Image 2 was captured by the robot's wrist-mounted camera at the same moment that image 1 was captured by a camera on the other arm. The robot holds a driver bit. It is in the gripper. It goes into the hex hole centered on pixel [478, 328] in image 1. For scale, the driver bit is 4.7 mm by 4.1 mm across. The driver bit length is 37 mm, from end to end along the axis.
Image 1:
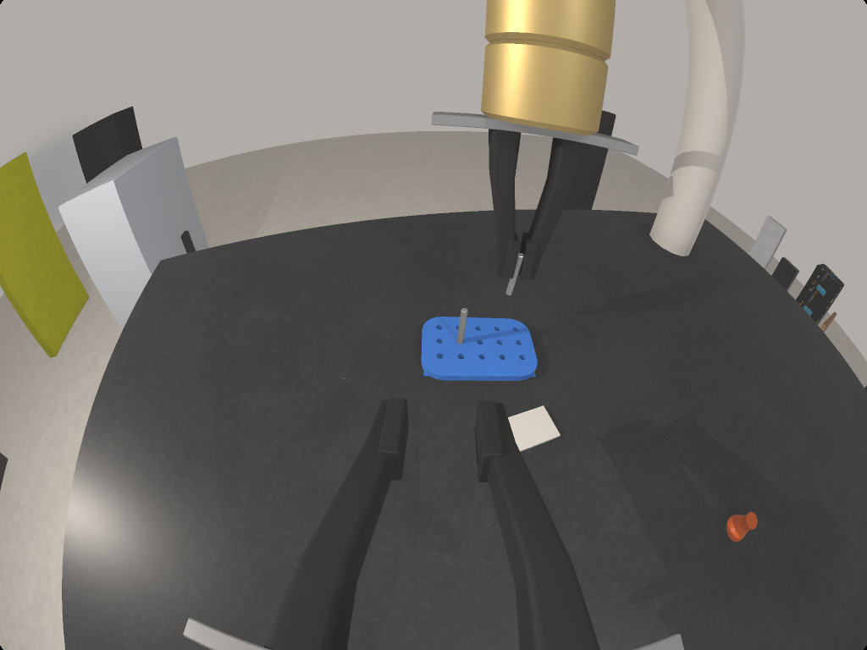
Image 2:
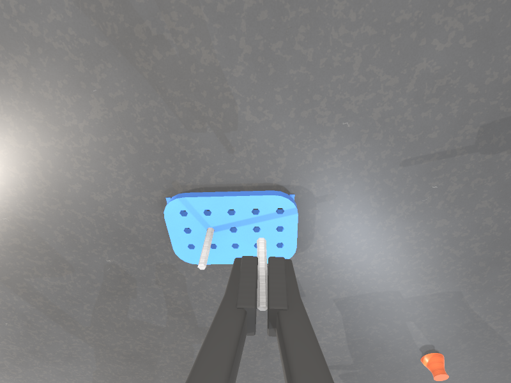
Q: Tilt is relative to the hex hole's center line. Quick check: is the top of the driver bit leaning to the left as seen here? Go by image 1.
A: No.
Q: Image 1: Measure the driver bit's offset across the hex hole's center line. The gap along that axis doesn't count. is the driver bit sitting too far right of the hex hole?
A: yes
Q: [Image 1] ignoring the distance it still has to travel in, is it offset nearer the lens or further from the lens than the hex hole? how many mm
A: further from the lens, 10 mm
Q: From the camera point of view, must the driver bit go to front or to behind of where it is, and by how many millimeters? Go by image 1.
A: To front, 10 mm
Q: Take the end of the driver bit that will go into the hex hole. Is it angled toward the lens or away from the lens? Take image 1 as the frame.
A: Away from the lens
